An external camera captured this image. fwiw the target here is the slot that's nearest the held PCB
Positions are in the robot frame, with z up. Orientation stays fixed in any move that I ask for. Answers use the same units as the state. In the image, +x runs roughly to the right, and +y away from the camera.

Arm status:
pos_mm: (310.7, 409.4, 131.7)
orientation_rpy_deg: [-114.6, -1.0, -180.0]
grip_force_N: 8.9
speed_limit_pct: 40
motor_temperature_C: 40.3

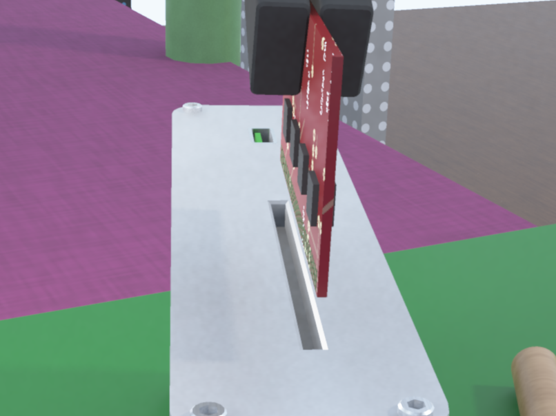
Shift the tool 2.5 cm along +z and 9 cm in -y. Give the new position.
(310.7, 319.4, 156.7)
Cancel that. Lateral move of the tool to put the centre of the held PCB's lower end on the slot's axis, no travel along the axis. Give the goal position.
(310.4, 415.4, 131.7)
